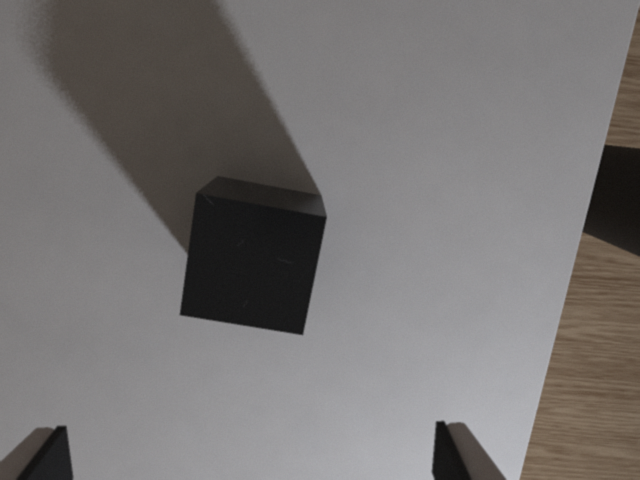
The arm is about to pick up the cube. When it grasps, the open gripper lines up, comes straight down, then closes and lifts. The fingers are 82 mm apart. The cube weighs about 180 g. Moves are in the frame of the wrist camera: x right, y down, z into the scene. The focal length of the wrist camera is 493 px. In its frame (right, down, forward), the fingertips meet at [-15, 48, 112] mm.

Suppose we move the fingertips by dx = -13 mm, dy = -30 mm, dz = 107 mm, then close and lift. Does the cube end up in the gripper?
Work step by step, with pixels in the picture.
Open fingertips: [163, 278] and [348, 278]
Their height above the table: 67 mm
Way in: clear.
Between the pads: nothing. They close 8 mm short of it.
Answer: No

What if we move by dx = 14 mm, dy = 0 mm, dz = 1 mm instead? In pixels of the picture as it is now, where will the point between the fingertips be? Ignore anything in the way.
[317, 446]

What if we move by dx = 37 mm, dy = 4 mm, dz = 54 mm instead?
[385, 391]

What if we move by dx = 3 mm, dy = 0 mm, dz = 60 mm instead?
[286, 375]

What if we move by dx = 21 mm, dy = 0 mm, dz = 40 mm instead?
[339, 394]

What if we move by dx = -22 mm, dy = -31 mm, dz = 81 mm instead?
[226, 282]

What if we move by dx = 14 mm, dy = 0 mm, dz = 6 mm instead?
[316, 437]
